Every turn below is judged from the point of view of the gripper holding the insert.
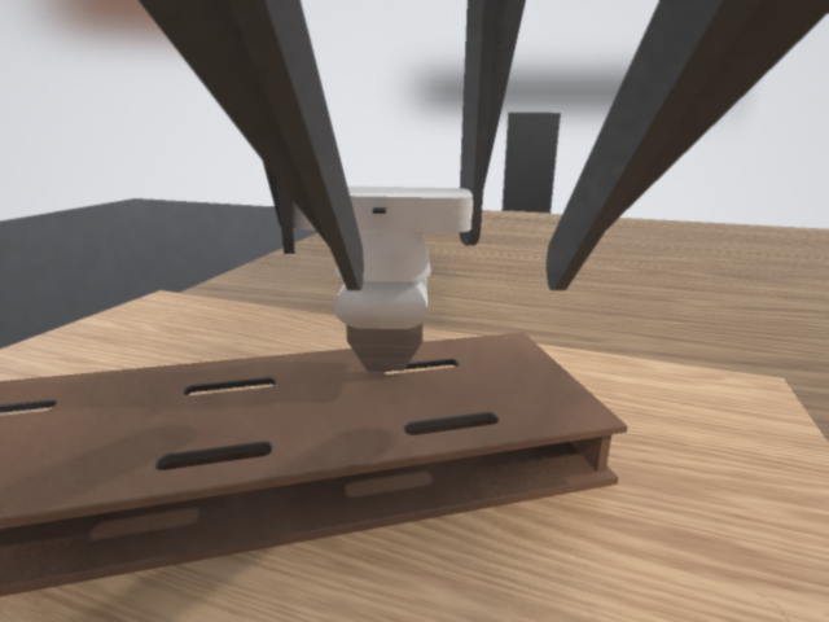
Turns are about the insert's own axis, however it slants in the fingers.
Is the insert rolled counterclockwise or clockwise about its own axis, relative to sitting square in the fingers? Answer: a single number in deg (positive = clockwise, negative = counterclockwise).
14.4
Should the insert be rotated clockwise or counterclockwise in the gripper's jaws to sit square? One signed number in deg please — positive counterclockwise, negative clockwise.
14.4
